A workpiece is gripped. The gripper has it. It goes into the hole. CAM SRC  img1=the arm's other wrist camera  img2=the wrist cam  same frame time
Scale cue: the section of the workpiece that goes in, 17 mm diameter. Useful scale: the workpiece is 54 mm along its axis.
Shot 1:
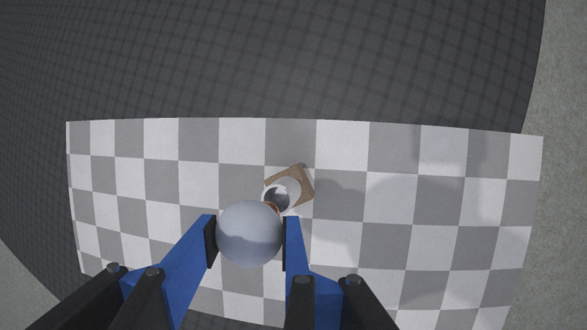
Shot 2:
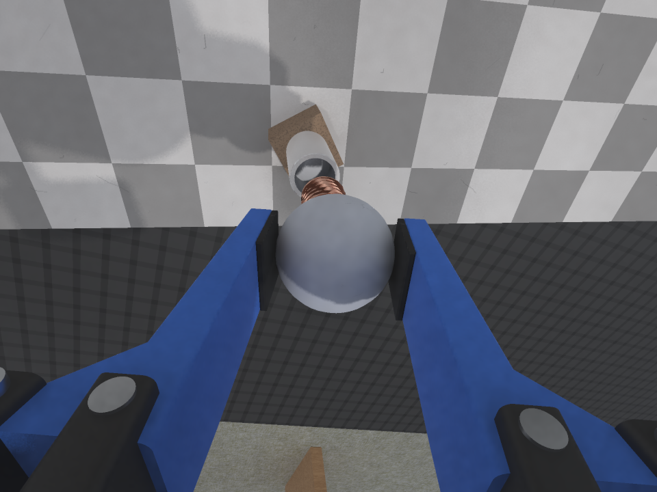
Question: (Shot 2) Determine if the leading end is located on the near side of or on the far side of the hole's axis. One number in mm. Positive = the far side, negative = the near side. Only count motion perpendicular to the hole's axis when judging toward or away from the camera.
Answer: -3
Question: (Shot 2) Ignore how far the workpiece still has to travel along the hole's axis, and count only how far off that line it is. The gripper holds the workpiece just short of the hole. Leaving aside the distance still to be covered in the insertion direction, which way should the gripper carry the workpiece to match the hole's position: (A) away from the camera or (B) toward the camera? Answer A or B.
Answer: A
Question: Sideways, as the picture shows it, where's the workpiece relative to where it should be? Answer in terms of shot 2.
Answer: Too far right
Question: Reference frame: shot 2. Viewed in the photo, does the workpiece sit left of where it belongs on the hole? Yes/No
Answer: No
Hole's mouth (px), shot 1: [276, 200]
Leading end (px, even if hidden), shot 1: [266, 213]
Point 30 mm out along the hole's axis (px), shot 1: [264, 211]
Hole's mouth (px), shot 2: [315, 178]
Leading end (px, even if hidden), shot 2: [322, 196]
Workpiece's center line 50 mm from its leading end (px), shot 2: [341, 282]
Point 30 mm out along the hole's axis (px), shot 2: [324, 209]
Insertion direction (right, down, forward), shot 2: [-0.14, -0.55, 0.82]
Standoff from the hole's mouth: 25 mm
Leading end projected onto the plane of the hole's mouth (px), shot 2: [315, 172]
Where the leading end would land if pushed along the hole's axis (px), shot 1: [276, 204]
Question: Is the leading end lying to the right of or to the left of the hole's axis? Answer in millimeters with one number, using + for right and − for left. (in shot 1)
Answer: 0
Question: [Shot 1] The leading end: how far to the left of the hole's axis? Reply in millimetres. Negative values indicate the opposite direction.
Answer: 0
